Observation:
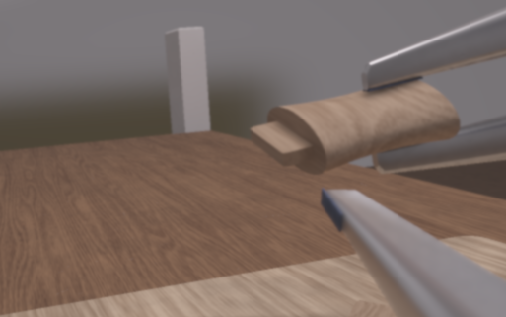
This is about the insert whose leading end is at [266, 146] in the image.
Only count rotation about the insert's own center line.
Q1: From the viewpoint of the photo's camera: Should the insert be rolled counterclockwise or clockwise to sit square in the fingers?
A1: Counterclockwise

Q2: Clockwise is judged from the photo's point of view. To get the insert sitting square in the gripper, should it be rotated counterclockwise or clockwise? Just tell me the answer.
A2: Counterclockwise
